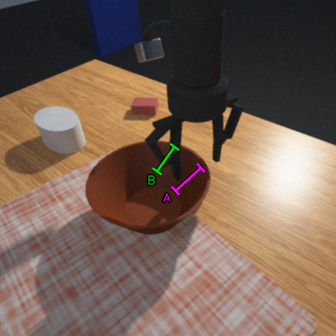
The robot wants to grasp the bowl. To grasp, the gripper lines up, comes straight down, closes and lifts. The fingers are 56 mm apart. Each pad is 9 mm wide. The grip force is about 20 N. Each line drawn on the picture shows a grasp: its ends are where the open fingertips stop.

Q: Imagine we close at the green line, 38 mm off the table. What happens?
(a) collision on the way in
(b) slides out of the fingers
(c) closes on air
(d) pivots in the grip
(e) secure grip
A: d
